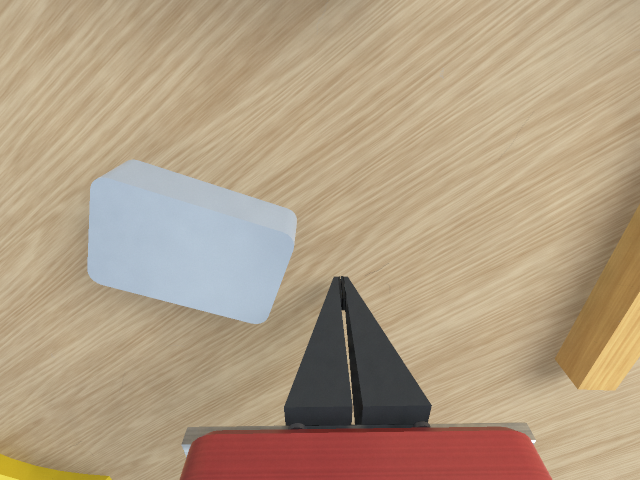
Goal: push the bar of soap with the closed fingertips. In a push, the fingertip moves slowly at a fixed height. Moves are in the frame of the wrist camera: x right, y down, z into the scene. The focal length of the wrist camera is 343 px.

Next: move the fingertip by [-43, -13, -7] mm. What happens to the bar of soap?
It slides along with almost no turn.

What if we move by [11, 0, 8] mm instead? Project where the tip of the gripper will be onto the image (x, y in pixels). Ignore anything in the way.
[360, 280]

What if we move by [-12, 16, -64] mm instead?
[314, 356]

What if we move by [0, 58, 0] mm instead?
[340, 394]
